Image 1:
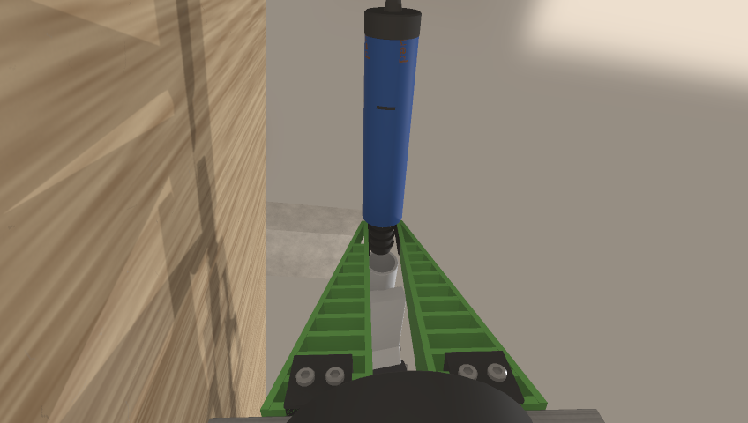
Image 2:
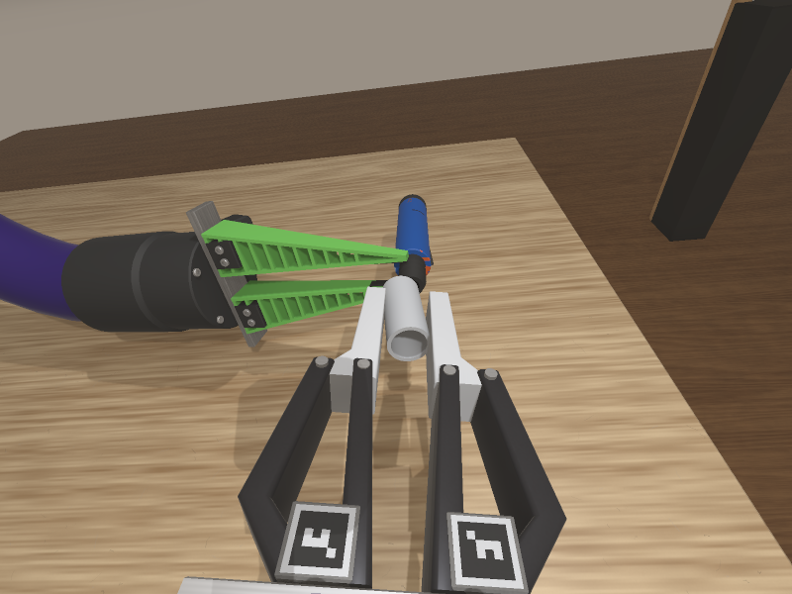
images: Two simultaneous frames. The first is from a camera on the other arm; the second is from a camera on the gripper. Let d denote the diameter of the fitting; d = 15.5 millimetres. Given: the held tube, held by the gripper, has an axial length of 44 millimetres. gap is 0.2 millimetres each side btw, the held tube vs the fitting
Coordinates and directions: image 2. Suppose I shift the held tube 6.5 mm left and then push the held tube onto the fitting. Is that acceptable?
No. That move goes the wrong way. Tilt the held tube's back end 7 degrees left, pivoting on its leading end. Move the held tube 6.5 mm right. Then push it straight on.

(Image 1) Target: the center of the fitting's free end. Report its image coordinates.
(380, 248)

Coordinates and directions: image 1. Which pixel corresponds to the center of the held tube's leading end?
(381, 261)

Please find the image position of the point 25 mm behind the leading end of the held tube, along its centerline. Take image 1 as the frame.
(378, 287)

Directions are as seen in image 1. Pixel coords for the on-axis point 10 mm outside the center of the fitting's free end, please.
(379, 260)

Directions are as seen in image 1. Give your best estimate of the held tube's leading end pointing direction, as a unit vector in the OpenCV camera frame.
[0.05, -0.74, -0.67]

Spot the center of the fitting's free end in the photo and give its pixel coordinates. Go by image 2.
(412, 286)

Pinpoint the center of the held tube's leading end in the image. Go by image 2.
(400, 291)

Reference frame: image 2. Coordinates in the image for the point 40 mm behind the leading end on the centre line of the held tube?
(408, 338)

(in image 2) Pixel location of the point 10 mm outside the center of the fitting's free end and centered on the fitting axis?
(412, 296)

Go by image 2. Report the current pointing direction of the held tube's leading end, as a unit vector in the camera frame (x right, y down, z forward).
[-0.08, -0.57, 0.82]

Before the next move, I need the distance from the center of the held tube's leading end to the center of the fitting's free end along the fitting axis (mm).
4.7 mm

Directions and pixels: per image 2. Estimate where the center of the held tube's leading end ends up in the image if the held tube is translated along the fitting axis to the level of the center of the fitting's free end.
(400, 287)

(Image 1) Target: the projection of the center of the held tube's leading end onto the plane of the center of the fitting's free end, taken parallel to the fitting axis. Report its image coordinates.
(381, 255)
